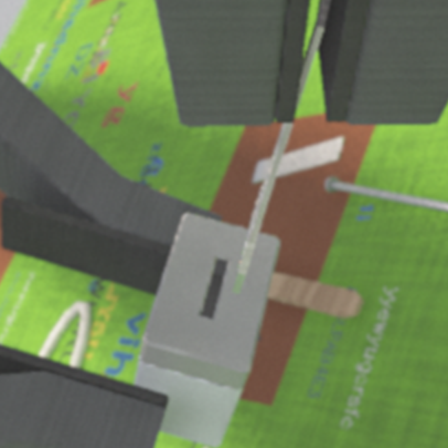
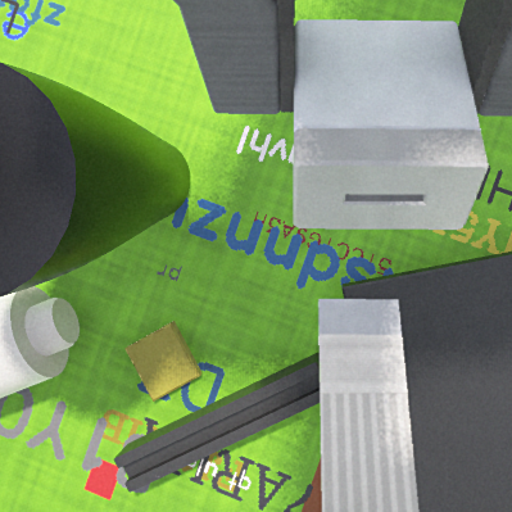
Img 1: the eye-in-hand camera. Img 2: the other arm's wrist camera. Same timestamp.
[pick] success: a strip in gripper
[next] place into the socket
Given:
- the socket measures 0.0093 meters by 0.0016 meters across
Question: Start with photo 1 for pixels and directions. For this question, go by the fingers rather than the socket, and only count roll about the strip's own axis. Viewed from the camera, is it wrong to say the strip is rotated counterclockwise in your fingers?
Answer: Yes
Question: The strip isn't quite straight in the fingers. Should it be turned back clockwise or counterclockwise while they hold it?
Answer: It should be turned back counterclockwise, 14.4 degrees.
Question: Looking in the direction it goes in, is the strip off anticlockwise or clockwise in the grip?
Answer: clockwise
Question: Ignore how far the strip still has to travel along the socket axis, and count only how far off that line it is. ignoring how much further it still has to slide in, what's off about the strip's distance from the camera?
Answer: it's too close
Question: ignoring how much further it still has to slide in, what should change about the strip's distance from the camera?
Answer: make it farther
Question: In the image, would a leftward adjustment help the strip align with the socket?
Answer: Yes
